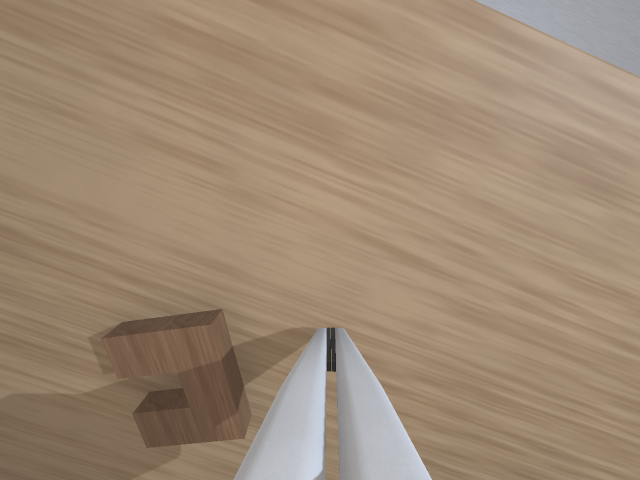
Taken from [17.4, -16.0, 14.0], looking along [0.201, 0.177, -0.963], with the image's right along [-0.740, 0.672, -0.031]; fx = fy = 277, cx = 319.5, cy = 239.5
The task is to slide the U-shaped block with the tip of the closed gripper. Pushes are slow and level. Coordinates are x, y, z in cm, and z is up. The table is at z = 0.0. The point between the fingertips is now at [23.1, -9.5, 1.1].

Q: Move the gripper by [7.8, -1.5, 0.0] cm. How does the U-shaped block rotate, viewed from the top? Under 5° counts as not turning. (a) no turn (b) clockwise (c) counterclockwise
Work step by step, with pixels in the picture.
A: The push goes from [330, 332] to [213, 392].
In the picture, it goes mostly left.
The center of mass is at [188, 379]. Projected to the push's height, it's at [185, 383].
The push's line passes below the center of mass.
Pushing left, below the center of mass, turns it clockwise.
Answer: b
